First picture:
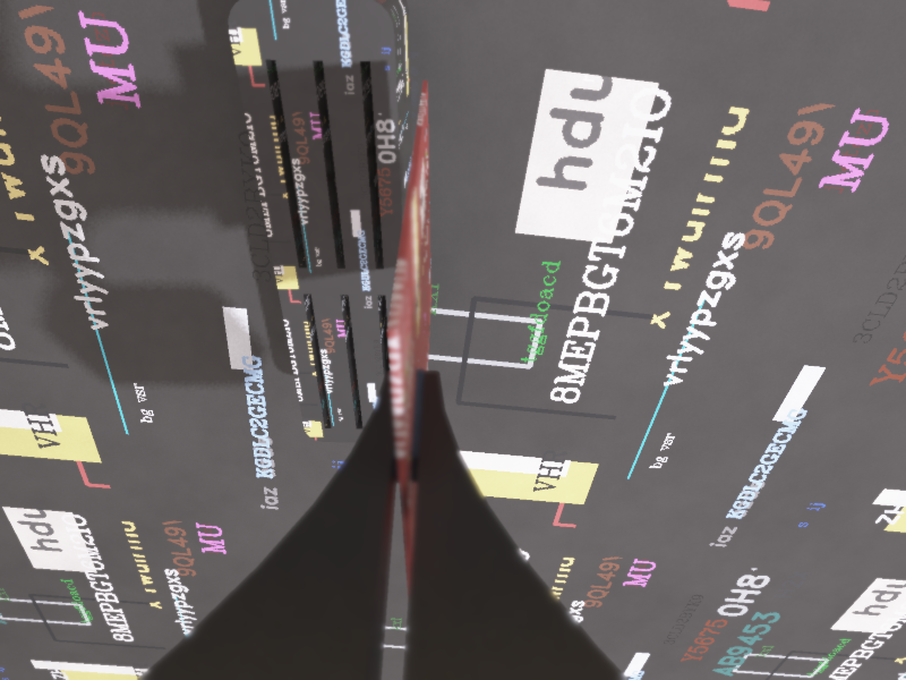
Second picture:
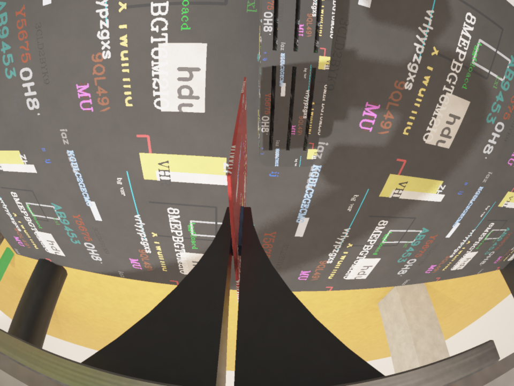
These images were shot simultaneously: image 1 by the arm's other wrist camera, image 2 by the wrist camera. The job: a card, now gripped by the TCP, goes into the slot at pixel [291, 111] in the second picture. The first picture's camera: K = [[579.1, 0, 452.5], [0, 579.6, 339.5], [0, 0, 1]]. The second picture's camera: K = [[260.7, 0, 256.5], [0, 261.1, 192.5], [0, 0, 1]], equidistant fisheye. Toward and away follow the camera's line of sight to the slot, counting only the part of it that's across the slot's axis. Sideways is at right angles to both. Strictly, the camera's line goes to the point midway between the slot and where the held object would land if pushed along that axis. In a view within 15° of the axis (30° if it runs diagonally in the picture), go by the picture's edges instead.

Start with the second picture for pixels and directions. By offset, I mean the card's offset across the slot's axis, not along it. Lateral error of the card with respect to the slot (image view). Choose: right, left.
Left
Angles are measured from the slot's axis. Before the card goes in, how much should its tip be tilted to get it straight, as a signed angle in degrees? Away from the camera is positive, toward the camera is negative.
-3°
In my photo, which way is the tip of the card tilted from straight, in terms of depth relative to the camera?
Away from the camera
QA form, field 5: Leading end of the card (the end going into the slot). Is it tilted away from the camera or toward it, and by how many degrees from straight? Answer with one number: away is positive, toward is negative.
3°
